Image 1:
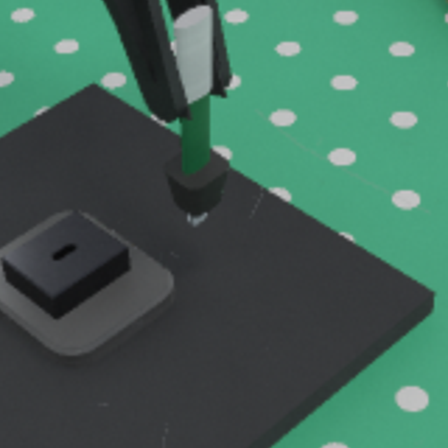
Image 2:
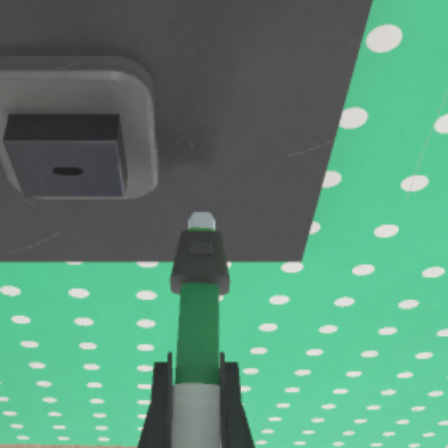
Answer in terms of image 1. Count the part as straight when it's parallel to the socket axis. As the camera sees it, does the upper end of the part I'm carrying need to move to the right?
No
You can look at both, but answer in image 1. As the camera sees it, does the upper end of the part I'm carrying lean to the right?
Yes
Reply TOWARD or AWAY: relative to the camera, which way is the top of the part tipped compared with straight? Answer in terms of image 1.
TOWARD
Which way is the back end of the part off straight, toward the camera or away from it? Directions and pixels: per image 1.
Toward the camera, by 5°.
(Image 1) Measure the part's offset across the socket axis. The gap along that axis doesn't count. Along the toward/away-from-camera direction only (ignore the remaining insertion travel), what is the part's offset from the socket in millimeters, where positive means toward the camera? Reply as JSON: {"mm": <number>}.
{"mm": -4}
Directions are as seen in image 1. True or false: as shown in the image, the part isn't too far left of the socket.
True
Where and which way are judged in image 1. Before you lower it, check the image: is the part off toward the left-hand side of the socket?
No
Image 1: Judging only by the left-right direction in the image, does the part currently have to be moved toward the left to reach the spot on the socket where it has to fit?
Yes
